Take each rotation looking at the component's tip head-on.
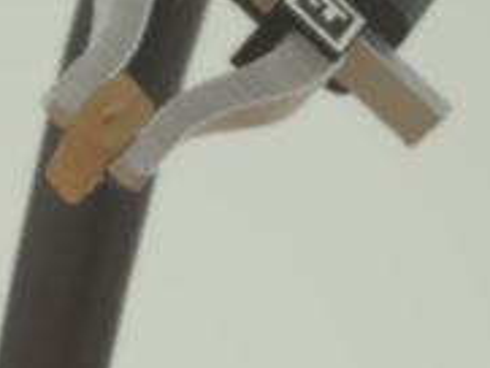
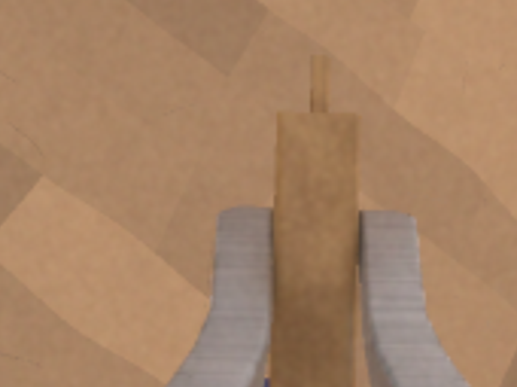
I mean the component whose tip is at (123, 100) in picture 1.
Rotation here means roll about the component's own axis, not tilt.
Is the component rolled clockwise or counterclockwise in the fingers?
Clockwise
